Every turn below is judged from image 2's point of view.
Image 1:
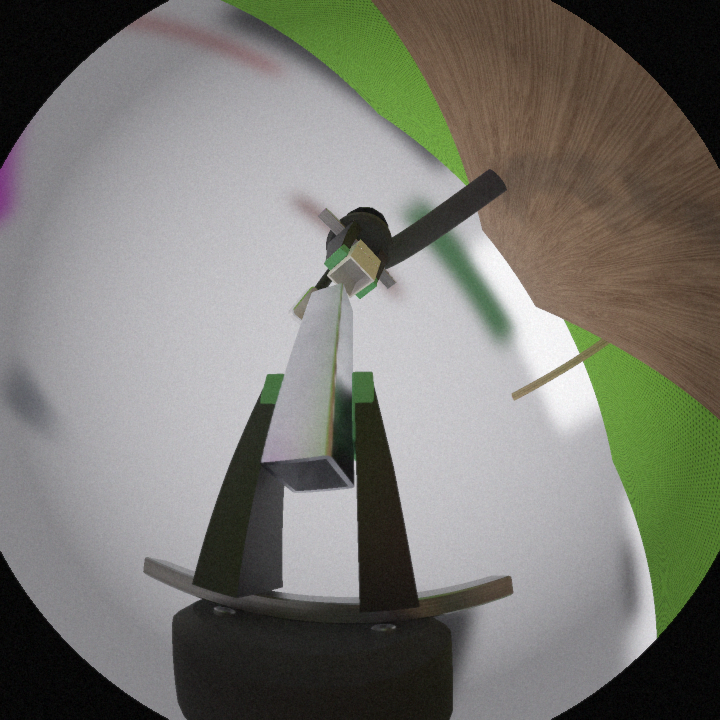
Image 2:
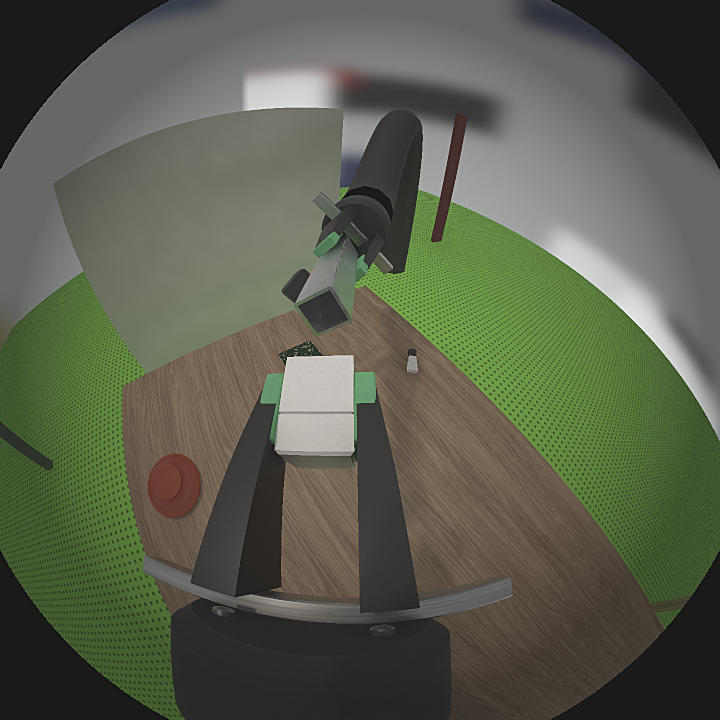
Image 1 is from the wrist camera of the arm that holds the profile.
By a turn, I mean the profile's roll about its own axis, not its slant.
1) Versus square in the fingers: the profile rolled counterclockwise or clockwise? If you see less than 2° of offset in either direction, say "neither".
clockwise
